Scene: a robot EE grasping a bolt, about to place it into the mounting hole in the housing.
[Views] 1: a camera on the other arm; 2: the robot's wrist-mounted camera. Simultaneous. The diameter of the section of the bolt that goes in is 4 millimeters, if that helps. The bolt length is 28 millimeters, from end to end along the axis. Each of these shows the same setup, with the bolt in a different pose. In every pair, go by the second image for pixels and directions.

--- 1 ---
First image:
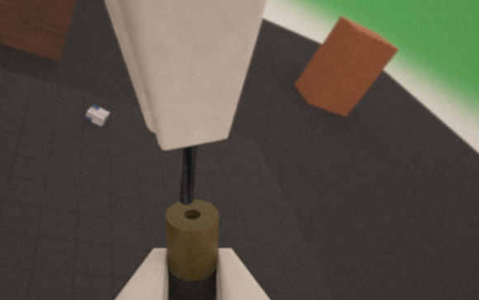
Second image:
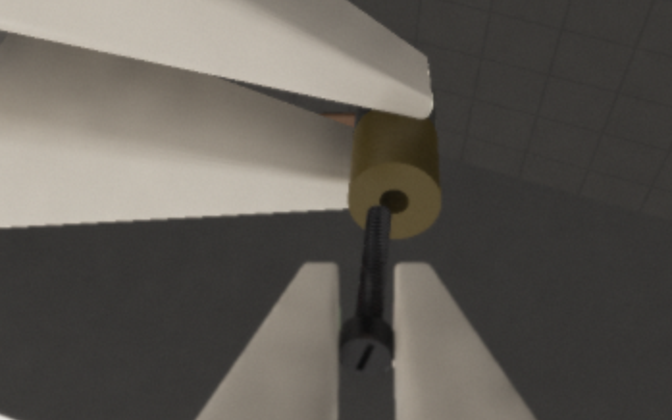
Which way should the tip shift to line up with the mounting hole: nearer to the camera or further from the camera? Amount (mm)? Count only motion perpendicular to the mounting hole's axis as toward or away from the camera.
2.5 mm further
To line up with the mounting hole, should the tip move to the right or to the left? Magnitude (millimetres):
2.3 mm right
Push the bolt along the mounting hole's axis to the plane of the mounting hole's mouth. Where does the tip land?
(380, 188)

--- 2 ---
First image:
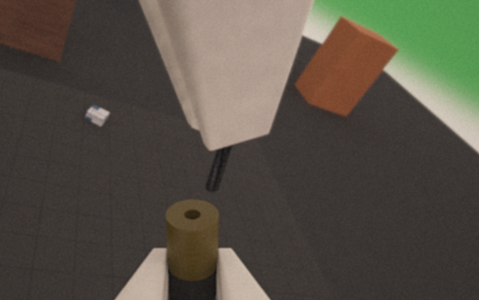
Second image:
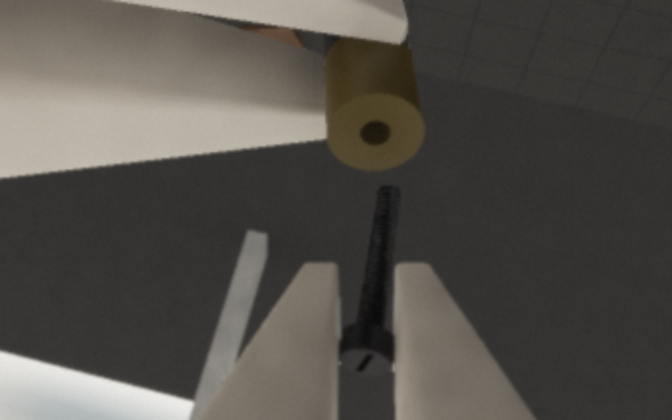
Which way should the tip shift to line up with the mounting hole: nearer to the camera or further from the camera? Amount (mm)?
6.5 mm nearer
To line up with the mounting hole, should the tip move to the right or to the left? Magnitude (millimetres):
1.1 mm left
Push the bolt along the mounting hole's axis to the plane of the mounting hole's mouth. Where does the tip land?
(386, 164)

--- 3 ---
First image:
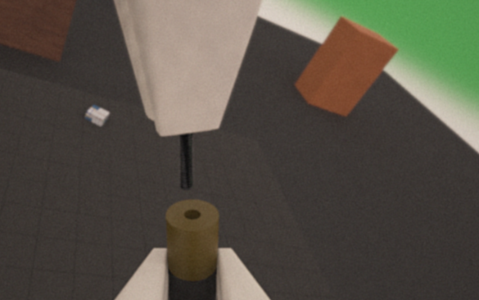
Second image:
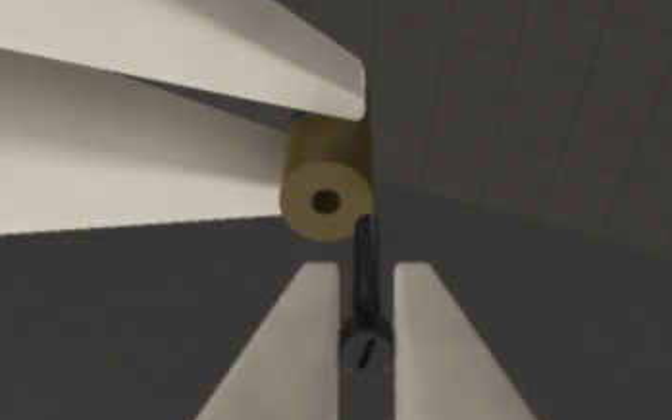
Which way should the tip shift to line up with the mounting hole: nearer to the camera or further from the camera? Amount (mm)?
0.1 mm nearer
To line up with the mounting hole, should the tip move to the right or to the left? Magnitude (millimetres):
6.6 mm left
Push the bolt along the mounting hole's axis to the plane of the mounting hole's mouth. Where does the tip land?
(366, 204)

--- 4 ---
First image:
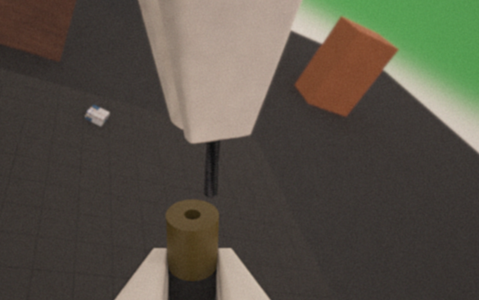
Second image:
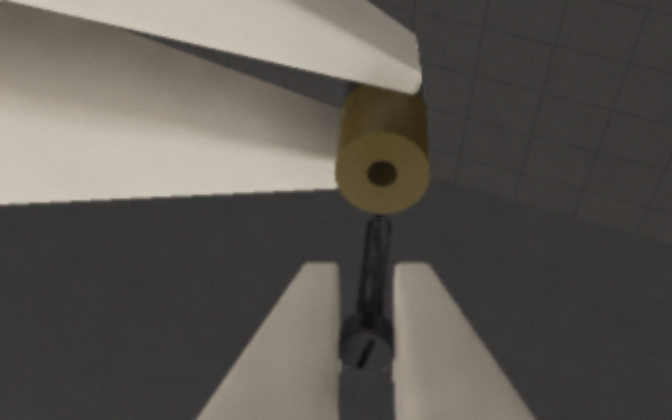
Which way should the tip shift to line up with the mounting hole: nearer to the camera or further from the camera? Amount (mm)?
5.4 mm nearer
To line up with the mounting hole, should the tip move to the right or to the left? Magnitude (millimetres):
0.2 mm right
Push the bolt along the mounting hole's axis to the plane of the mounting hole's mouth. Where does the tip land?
(379, 201)

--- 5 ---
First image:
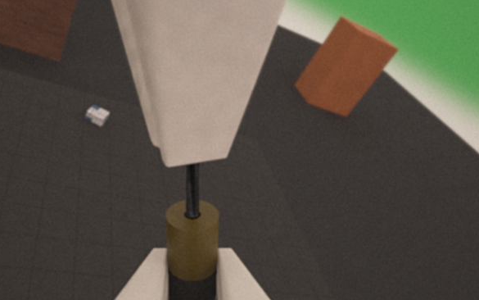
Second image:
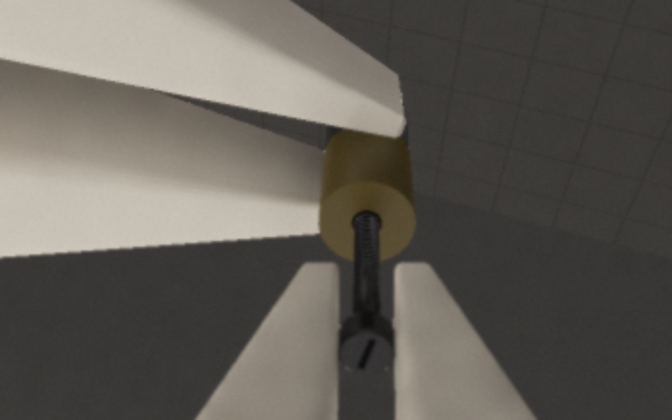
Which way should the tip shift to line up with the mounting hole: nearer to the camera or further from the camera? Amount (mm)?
0.0 mm
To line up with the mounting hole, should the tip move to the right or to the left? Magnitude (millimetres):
0.0 mm
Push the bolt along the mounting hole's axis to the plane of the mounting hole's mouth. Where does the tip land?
(366, 223)
